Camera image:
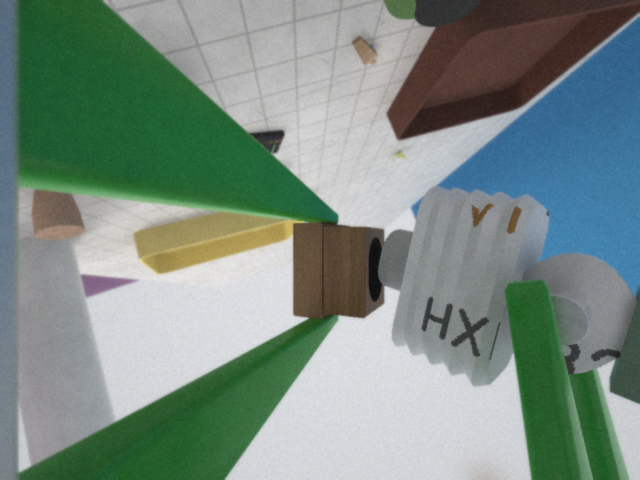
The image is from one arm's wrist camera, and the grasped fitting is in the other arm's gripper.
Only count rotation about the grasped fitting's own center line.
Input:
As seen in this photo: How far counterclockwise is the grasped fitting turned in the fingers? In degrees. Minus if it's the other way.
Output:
-6
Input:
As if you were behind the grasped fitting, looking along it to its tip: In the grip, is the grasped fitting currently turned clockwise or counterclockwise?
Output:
Clockwise
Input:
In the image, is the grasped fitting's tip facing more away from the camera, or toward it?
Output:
Away
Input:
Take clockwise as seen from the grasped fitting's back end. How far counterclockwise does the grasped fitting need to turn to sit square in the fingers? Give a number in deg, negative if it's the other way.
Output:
6
